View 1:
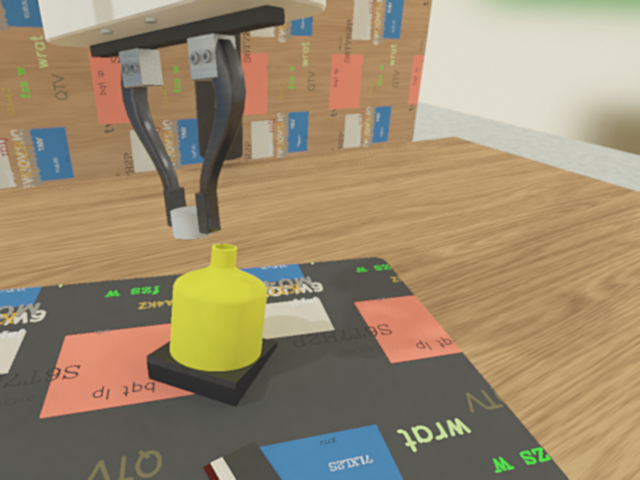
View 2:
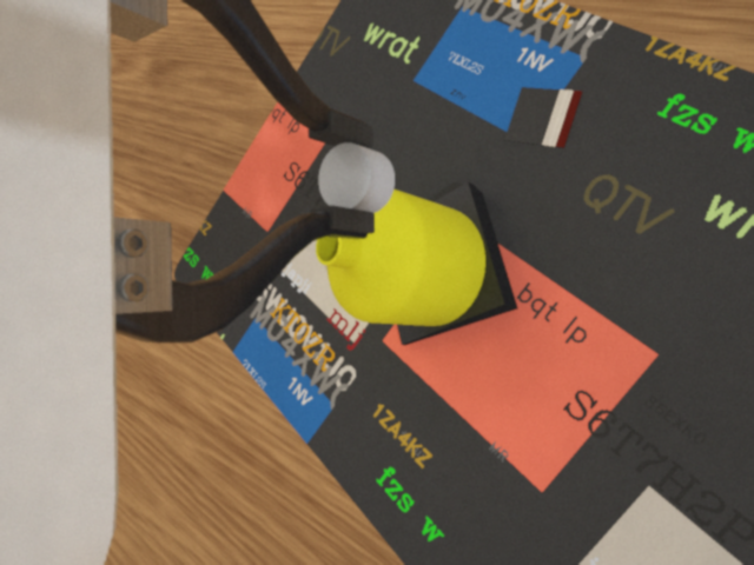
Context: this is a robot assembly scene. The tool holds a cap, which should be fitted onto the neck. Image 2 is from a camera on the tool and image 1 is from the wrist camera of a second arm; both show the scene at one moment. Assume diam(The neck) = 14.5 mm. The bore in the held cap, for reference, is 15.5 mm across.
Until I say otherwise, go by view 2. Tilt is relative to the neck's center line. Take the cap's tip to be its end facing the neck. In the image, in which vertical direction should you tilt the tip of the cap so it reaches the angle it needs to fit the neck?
Down
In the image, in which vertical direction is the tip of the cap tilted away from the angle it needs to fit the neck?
Up
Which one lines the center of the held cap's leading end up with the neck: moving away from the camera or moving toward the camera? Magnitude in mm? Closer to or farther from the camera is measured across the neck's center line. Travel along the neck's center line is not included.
29.4 mm away
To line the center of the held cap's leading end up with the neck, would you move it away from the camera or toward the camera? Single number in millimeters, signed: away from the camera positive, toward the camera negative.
29.4
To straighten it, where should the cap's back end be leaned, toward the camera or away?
It should be leaned away from the camera.
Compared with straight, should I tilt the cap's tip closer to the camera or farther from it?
Closer to the camera.
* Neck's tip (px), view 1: (224, 246)
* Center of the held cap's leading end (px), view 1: (193, 234)
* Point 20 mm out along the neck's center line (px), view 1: (227, 213)
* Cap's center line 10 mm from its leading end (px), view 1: (191, 215)
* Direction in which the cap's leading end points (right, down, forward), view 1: [0.04, 0.96, 0.28]
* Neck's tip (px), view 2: (327, 246)
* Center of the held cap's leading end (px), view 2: (369, 182)
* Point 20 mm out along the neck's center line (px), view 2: (284, 237)
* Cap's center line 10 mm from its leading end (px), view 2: (349, 178)
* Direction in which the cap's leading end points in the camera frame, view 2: [0.57, -0.01, 0.82]
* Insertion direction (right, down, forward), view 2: [0.68, 0.09, 0.73]
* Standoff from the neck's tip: 15.0 mm
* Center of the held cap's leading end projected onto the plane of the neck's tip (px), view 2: (400, 193)
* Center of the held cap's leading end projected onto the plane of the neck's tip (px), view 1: (192, 262)
